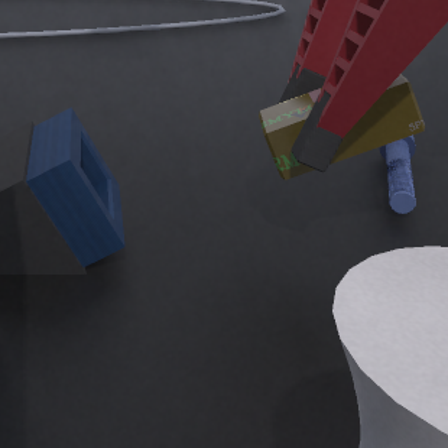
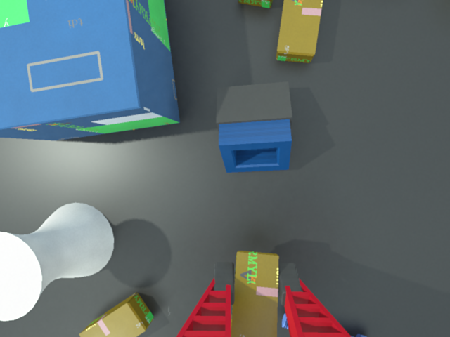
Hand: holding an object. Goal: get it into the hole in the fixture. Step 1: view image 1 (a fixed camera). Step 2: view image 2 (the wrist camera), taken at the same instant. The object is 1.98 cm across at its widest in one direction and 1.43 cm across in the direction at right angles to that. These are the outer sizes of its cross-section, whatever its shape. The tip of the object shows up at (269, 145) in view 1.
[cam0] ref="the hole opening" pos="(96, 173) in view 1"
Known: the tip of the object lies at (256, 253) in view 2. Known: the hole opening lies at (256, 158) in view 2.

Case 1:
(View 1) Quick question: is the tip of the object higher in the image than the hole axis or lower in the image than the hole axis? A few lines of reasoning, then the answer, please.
Leading end at (269, 145), hole at (96, 173)
Gap along the axis ≈ 46.3 mm
Pushed straight in, it lands at (122, 218)
Its miss has a component of 51.4 px down in the image
Scale that way ≈ 3.55 px/mm
Offset = 51.4 / 3.55 = 14.5 mm
Answer: Lower
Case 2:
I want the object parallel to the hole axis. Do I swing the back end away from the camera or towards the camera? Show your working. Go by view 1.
If it were straight, the object would be seen about 91° from end-on
It's seen about 88° from end-on
Its back end leans 91 - 88 = 3° towards the camera, so its leading end points away from the camera
Answer: Away
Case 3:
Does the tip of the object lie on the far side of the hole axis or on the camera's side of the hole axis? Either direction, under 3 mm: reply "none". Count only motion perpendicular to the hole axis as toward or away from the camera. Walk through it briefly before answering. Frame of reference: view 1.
View 1: leading end at (269, 145), hole at (96, 173)
View 2: leading end at (256, 253), hole at (256, 158)
Let g be the gap along the axis, d the offset away from view 1's camera, and s the offset downward in view 1
s ≈ 14.5 mm
In view 1 it looks 46.2 mm out along the axis: 0.98 g + 0.2 d - 0.01 s = 46.2
In view 2 it looks -1.7 mm across the axis (right is positive): 0.91 d - 0.42 s = -1.7
Solving: g = 46.3 mm, d = 4.8 mm
Answer: Far side
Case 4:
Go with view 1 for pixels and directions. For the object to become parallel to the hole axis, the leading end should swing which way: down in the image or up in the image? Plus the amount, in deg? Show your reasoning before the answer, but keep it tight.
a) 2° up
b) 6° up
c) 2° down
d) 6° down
Leading end at (269, 145)
30 mm back along its center line: (373, 107)
If it were straight, that would be at (368, 96)
The difference has a component of 12.2 px down in the image
At about 3.7 px/mm, that's 12.2 / 3.7 = 3.3 mm
Its back end leans asin(3.3 / 30) = 6° that way, so its leading end points up in the image
Answer: d
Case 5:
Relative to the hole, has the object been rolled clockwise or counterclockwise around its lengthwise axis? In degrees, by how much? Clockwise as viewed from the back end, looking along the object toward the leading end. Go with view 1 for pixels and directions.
8° clockwise
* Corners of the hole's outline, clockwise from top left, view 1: (82, 133), (109, 178), (112, 216), (82, 167)
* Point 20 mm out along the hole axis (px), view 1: (160, 141)
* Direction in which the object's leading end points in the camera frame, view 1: [-0.92, 0.36, 0.17]
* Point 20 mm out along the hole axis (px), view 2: (257, 193)
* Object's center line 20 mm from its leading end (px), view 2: (254, 297)
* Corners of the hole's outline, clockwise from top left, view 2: (233, 151), (277, 148), (277, 164), (236, 167)
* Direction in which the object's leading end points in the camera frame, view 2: [0.09, -0.92, 0.38]
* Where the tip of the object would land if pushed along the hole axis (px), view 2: (253, 171)
